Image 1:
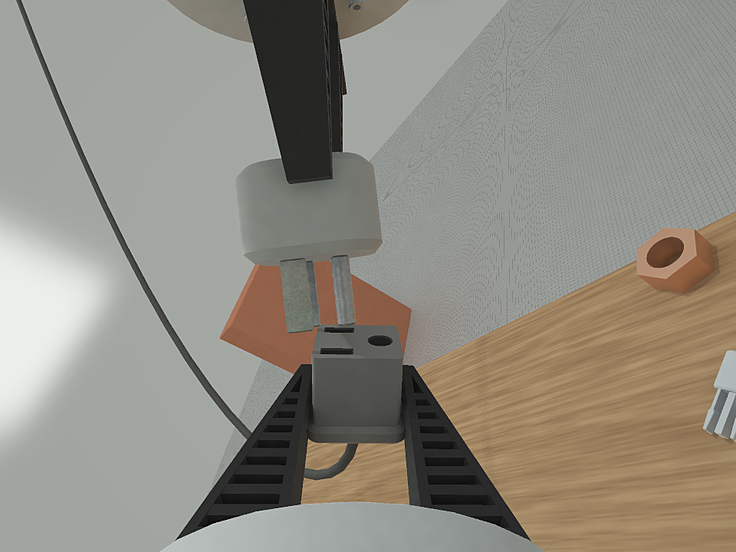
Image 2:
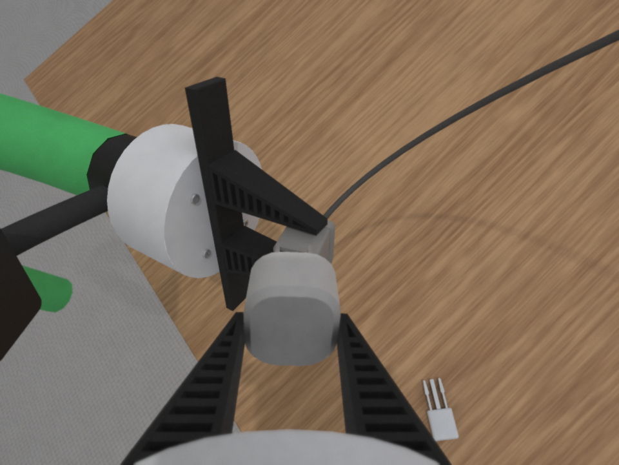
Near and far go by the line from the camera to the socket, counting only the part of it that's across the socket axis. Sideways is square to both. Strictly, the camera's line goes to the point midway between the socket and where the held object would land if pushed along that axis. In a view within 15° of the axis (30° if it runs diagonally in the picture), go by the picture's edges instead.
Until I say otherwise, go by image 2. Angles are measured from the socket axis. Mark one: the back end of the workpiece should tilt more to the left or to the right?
left
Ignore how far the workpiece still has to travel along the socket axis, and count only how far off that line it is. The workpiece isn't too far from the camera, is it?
No, it isn't.
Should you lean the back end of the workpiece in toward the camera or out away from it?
away
